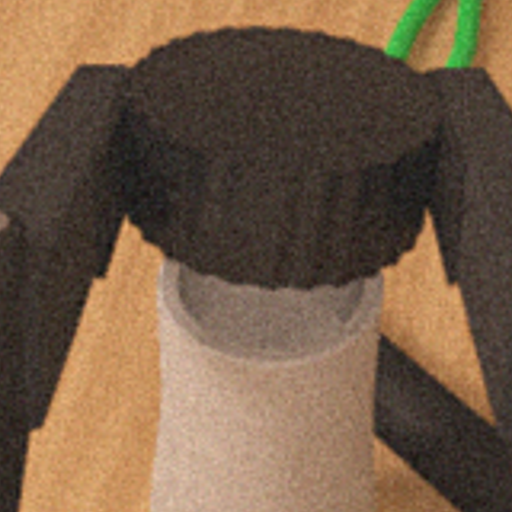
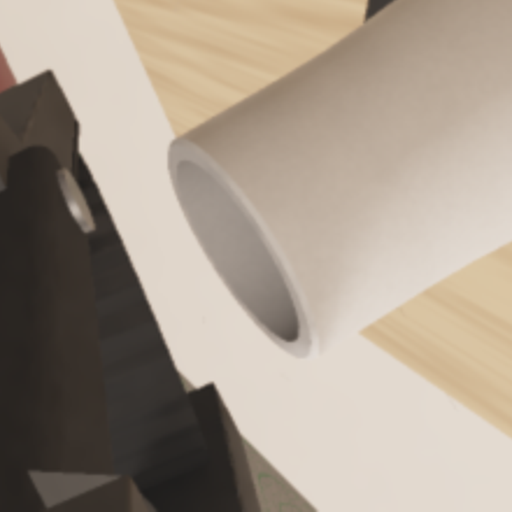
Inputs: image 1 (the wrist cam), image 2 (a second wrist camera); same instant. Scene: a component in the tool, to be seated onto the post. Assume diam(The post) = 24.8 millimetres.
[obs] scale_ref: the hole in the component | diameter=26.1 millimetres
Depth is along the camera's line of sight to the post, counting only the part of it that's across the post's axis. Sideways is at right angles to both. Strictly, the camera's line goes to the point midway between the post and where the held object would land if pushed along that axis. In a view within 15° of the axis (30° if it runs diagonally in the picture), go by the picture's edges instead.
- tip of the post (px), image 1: (270, 279)
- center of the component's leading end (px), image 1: (273, 201)
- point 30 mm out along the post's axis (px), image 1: (275, 58)
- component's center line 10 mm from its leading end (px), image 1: (283, 117)
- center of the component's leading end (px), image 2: (141, 300)
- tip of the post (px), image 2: (234, 249)
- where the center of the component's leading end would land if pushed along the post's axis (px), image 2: (230, 247)
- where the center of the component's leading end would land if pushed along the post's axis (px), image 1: (271, 271)
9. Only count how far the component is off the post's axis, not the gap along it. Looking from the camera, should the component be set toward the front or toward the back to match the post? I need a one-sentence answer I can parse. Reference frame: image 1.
It should be set toward the front.
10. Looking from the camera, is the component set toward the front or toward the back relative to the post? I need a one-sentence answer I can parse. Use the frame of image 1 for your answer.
It is set toward the back.
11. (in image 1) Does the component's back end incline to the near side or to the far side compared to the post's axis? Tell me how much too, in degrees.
far side, 10°
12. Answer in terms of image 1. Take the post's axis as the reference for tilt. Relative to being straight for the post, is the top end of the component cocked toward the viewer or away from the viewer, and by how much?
Away from the viewer, 10°
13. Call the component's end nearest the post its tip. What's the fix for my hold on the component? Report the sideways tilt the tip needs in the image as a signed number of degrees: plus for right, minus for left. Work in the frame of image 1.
5°
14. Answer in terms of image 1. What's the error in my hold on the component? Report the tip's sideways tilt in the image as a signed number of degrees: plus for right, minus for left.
-5°
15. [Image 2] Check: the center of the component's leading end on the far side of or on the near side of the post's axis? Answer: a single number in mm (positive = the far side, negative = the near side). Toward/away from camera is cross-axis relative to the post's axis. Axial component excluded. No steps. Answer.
1.1
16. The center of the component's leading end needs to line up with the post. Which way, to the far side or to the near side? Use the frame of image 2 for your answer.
near side
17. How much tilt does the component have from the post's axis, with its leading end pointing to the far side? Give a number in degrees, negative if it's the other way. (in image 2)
-8
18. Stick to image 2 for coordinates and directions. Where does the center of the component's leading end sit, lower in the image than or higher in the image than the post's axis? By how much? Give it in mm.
higher, 0.4 mm
